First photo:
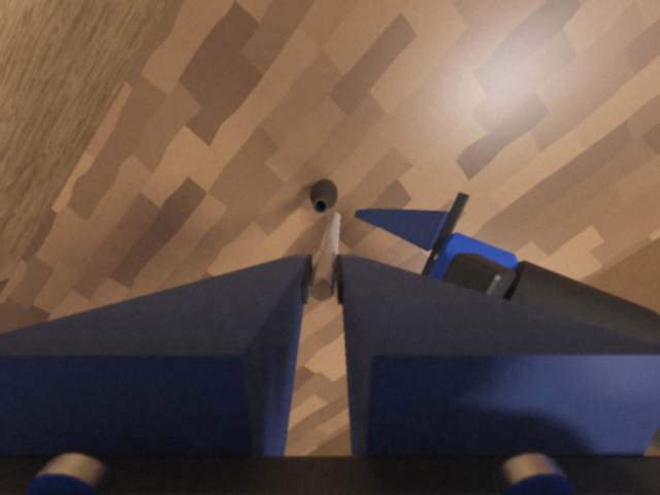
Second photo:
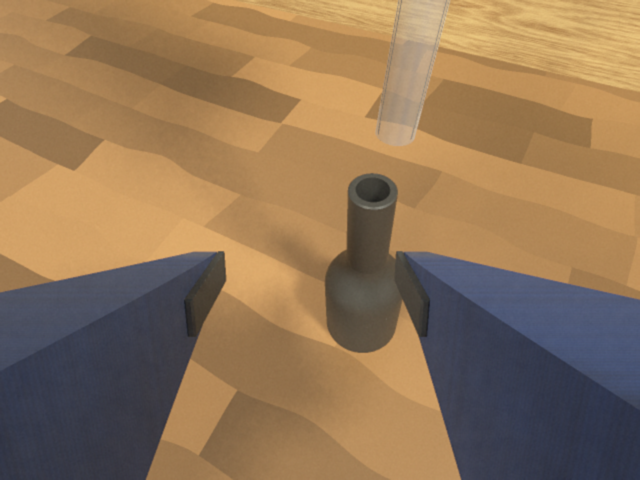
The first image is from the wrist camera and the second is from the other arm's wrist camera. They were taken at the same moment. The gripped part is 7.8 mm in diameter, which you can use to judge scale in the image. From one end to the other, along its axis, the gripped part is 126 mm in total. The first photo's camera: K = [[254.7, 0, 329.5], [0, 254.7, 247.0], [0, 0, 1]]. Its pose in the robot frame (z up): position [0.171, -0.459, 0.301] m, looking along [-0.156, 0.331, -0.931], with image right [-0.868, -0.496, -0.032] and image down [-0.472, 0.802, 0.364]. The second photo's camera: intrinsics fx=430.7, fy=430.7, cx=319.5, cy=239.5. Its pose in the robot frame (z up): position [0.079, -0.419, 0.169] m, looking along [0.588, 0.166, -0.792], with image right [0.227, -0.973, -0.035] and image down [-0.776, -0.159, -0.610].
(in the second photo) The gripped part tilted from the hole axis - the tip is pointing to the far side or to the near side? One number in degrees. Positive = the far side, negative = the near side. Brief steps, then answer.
If it were straight, the gripped part would be seen about 52° from end-on
It's seen about 55° from end-on
Its rear end leans 55 - 52 = 3° to the far side, so its tip points to the near side
Final answer: -3
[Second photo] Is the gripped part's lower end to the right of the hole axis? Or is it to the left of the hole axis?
Right
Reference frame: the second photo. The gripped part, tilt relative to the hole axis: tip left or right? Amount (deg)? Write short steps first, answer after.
Tip at (395, 133)
20 mm back along its center line: (417, 31)
If it were straight, that would be at (407, 33)
The difference has a component of 9.2 px right
At about 6.28 px/mm, that's 9.2 / 6.28 = 1.5 mm
Its rear end leans asin(1.5 / 20) = 4° that way, so its tip points left
Final answer: 4° left
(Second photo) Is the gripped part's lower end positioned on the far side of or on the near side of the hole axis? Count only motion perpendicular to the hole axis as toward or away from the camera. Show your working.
The second photo: tip at (395, 133), hole at (372, 189)
The first photo: tip at (335, 217), hole at (320, 206)
Let g be the gap along the axis, d the offset away from the second photo's camera, and s the offset to the right in the second photo
s ≈ 3.6 mm
In the second photo it looks 11.2 mm out along the axis: 0.7 g + 0.71 d - 0.02 s = 11.2
In the first photo it looks 12.8 mm across the axis (right is positive): -0.99 d + 0.14 s = 12.8
Solving: g = 28.7 mm, d = -12.4 mm
Final answer: Near side
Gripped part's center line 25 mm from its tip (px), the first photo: (333, 223)
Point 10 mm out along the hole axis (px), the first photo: (319, 208)
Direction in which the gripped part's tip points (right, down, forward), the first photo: [0.05, -0.28, 0.96]
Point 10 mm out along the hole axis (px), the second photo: (375, 161)
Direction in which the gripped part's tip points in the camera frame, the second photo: [-0.05, 0.64, 0.76]
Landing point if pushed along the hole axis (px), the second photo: (383, 226)
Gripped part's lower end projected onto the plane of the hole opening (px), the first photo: (335, 208)
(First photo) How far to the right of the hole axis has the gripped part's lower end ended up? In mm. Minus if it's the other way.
+12.7
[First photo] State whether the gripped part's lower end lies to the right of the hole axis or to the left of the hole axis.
Right
